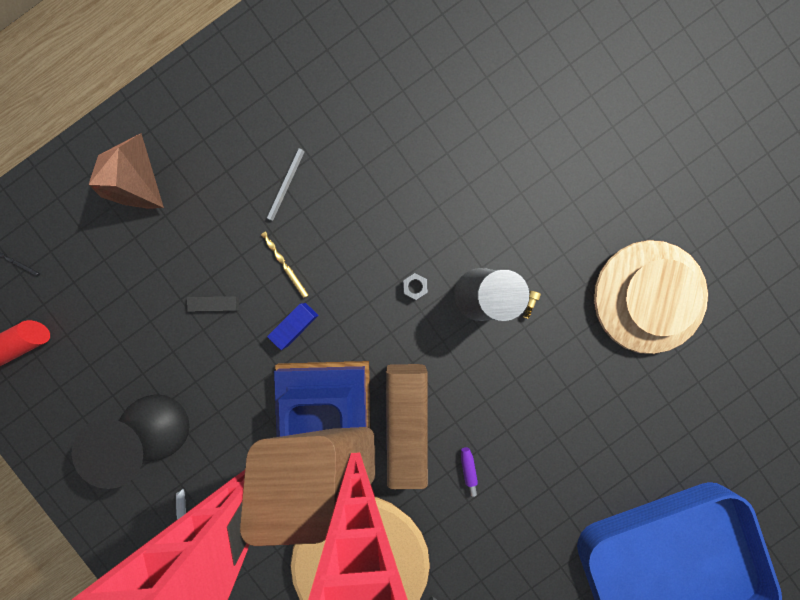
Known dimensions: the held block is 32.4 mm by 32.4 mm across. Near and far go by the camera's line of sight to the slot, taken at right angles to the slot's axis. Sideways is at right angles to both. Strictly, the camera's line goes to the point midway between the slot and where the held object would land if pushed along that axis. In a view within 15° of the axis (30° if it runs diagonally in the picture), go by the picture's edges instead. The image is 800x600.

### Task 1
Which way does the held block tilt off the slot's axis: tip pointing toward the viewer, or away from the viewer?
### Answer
Away

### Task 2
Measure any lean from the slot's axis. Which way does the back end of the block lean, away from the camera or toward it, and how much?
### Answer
Toward the camera, 17.7 degrees.

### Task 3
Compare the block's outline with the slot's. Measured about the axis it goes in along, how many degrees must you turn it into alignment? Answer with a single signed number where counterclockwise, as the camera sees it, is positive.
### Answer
-2.4 degrees

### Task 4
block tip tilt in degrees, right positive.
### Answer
13.0

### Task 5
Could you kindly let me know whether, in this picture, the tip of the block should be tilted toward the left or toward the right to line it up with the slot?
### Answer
The tip should be tilted toward the left.

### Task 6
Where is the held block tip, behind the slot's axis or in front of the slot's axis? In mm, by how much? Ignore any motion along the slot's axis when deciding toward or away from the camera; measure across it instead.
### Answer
In front, 15.0 mm
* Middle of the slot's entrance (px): [313, 432]
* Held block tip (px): [348, 456]
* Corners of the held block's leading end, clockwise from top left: [322, 429], [373, 426], [375, 485], [321, 488]
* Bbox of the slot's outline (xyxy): [286, 405, 340, 458]
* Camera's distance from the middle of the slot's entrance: 26.1 cm
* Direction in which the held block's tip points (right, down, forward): [0.08, 0.34, 0.94]
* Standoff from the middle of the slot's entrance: 39.8 mm
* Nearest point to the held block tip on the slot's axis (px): [297, 461]
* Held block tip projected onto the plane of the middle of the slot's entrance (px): [356, 428]
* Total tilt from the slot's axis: 21.9 degrees
